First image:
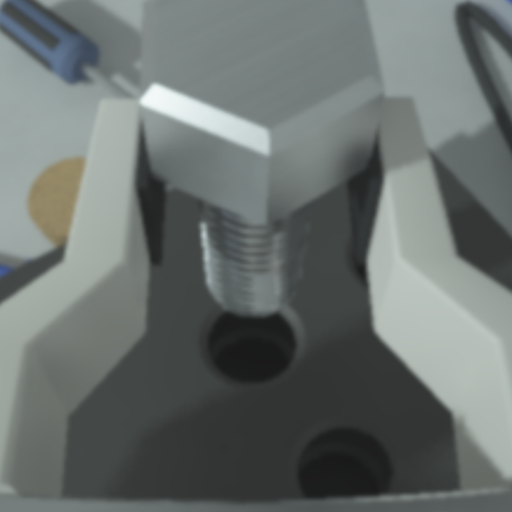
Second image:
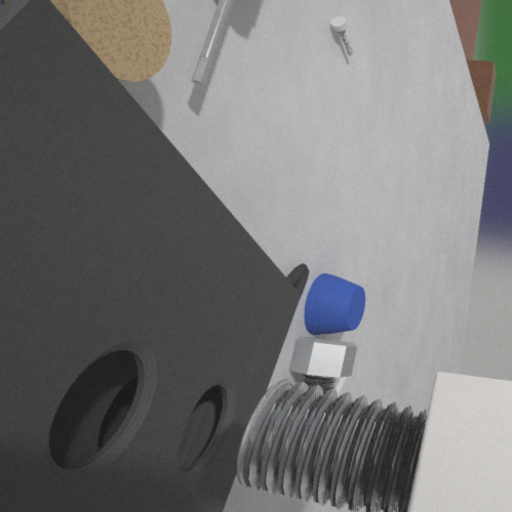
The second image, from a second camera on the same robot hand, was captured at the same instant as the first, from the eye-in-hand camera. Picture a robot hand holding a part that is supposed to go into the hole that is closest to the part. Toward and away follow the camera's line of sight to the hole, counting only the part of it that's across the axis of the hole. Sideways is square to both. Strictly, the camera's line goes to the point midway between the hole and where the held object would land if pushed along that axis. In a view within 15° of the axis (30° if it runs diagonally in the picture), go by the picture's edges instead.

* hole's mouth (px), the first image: (252, 340)
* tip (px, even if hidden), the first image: (253, 274)
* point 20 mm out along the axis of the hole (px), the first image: (252, 301)
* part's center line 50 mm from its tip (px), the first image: (256, 131)
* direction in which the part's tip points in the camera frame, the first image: [0.01, 0.55, 0.83]
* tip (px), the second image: (265, 429)
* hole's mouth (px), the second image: (109, 408)
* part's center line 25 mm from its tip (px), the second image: (388, 458)
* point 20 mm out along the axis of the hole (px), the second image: (210, 424)
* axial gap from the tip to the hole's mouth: 30.3 mm
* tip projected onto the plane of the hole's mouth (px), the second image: (113, 404)
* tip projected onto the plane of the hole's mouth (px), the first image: (252, 336)
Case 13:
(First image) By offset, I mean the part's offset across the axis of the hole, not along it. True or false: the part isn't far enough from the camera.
False
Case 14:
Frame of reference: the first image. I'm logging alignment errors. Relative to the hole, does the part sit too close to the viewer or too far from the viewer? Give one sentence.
It sits too far from the viewer.
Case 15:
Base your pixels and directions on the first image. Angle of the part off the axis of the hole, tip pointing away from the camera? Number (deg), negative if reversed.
3.5
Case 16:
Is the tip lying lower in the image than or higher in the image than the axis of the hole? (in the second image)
higher
